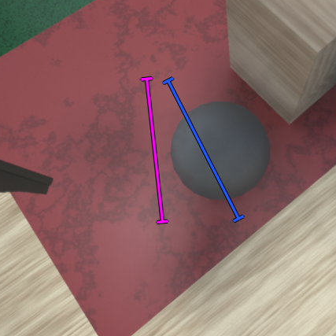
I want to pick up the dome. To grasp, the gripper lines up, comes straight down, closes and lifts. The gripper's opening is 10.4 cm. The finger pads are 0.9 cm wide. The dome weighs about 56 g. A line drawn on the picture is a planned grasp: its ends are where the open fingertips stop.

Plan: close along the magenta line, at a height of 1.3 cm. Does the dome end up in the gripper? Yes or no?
No
